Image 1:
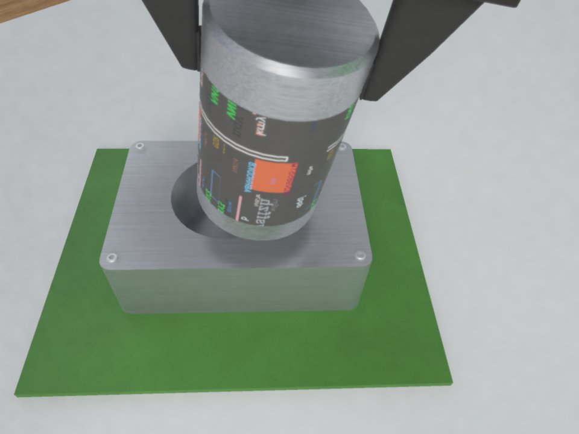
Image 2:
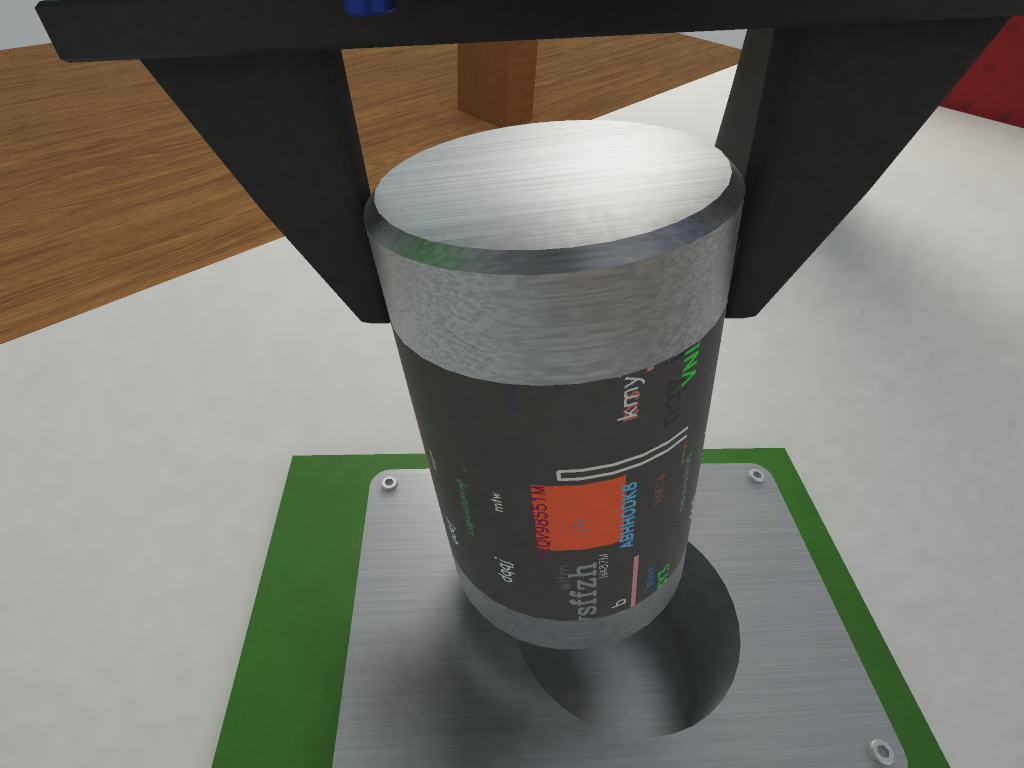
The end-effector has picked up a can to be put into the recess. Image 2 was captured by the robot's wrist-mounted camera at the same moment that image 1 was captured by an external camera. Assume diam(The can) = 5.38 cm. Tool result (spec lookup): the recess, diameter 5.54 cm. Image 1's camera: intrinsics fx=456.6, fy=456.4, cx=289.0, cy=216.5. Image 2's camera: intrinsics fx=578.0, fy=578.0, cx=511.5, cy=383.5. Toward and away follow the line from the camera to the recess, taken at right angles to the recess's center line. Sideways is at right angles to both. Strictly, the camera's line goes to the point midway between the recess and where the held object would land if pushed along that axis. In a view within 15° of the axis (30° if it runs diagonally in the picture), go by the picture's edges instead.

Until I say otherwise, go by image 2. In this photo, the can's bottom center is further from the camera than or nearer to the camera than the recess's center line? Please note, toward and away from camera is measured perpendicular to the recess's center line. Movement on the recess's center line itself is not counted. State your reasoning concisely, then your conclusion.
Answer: Image 2: bottom at (567, 542), recess at (624, 608)
Image 1: bottom at (257, 192), recess at (228, 193)
Let g be the gap along the axis, d the offset away from image 2's camera, and s the offset to the right in image 2
s ≈ -17.5 mm
In image 2 it looks 7.2 mm out along the axis: 0.47 g + 0.88 d + 0.11 s = 7.2
In image 1 it looks -0.5 mm out along the axis: 0.68 g - 0.62 d + 0.39 s = -0.5
Solving: g = 12.6 mm, d = 3.6 mm
Answer: further

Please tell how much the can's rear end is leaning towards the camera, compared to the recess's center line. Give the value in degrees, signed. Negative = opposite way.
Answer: -2

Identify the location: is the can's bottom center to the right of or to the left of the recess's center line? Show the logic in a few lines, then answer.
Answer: Bottom at (567, 542), recess at (624, 608)
Gap along the axis ≈ 12.7 mm
Pushed straight in, it lands at (561, 569)
Its miss has a component of 72.3 px to the left
Scale that way ≈ 4.14 px/mm
Offset = 72.3 / 4.14 = 17.5 mm
Answer: left

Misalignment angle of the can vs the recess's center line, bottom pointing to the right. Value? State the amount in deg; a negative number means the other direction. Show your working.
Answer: Bottom at (567, 542)
50 mm back along its center line: (558, 380)
If it were straight, that would be at (601, 396)
The difference has a component of 46.5 px to the left
At about 5.48 px/mm, that's 46.5 / 5.48 = 8.5 mm
Its rear end leans asin(8.5 / 50) = 10° that way, so its bottom points to the right
Answer: 10

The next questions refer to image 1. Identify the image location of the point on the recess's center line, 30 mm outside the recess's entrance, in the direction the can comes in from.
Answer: (224, 146)

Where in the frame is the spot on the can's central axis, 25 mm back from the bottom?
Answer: (264, 155)

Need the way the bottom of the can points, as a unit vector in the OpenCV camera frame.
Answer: [-0.18, 0.55, 0.81]

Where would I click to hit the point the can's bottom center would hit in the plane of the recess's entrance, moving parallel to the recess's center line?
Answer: (257, 210)
